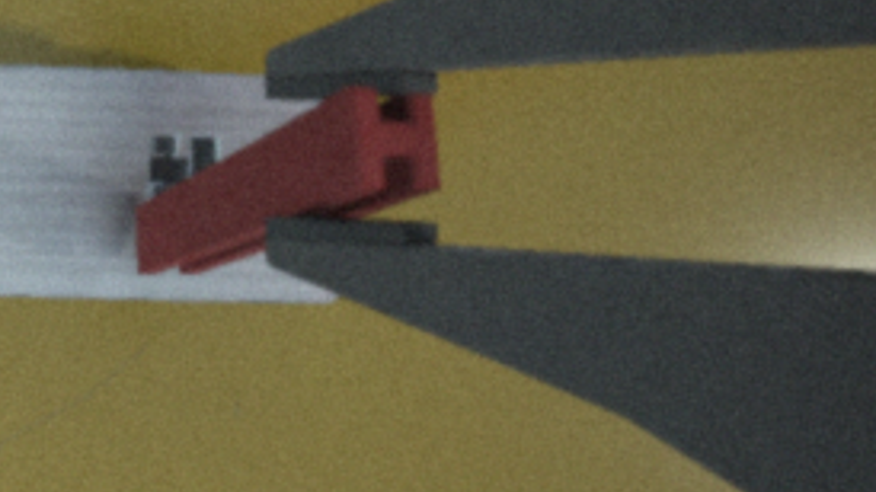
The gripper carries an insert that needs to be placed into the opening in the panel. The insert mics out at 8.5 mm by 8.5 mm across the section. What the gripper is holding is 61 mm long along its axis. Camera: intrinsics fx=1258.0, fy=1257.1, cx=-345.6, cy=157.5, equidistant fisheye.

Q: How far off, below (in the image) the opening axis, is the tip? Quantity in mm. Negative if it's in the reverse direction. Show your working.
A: Tip at (165, 241), opening at (183, 172)
Gap along the axis ≈ 5.5 mm
Pushed straight in, it lands at (156, 237)
Its miss has a component of 65.8 px toward the bottom of the picture
Scale that way ≈ 7.6 px/mm
Offset = 65.8 / 7.6 = 8.7 mm
Answer: 8.7
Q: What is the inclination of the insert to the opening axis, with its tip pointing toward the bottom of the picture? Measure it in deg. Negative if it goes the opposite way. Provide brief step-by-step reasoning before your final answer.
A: Tip at (165, 241)
50 mm back along its center line: (340, 163)
If it were straight, that would be at (291, 286)
The difference has a component of 121.8 px toward the top of the picture
At about 11.17 px/mm, that's 121.8 / 11.17 = 10.9 mm
Its rear end leans asin(10.9 / 50) = 13° that way, so its tip points toward the bottom of the picture
Answer: 13
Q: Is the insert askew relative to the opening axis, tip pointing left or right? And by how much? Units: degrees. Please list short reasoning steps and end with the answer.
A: Tip at (165, 241)
50 mm back along its center line: (340, 163)
If it were straight, that would be at (291, 286)
The difference has a component of 52.0 px right
At about 10.03 px/mm, that's 52.0 / 10.03 = 5.2 mm
Its rear end leans asin(5.2 / 50) = 6° that way, so its tip points left
Answer: Left, 6°
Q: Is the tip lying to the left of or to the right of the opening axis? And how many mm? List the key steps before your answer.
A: Tip at (165, 241), opening at (183, 172)
Gap along the axis ≈ 5.5 mm
Pushed straight in, it lands at (156, 237)
Its miss has a component of 25.7 px left
Scale that way ≈ 7.2 px/mm
Offset = 25.7 / 7.2 = 3.6 mm
Answer: Left, 3.6 mm
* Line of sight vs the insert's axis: 21°
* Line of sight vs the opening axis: 14°
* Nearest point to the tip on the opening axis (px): (193, 173)
